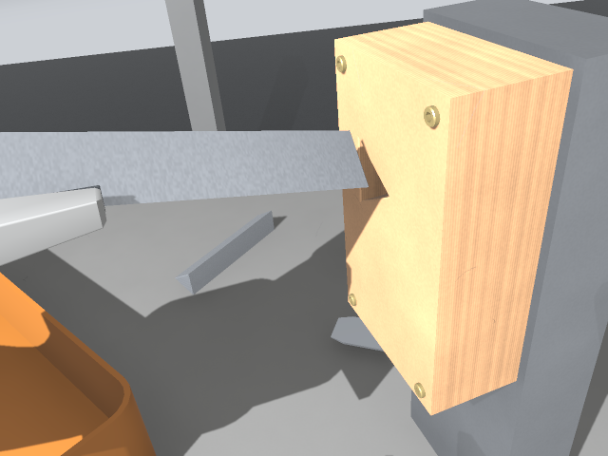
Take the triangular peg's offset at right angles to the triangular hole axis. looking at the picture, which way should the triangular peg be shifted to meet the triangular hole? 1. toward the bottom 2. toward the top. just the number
1
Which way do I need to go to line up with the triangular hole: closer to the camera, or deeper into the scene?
Deeper into the scene.
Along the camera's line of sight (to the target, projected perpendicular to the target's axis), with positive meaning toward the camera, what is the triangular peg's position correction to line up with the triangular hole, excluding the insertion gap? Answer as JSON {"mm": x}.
{"mm": -6.4}
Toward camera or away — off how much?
6.4 mm toward the camera.
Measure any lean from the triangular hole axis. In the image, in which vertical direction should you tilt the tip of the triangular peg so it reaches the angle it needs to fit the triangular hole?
Up
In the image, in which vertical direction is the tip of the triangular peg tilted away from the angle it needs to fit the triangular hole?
Down
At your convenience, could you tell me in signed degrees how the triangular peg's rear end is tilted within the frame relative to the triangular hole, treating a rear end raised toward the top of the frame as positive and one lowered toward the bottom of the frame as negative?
+9.4°
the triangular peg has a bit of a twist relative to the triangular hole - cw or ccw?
cw
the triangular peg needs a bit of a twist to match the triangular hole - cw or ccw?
ccw
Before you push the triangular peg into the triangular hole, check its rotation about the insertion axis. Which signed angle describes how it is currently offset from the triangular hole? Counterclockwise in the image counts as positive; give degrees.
-10.4°
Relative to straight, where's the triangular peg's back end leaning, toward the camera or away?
It's leaning toward the camera.
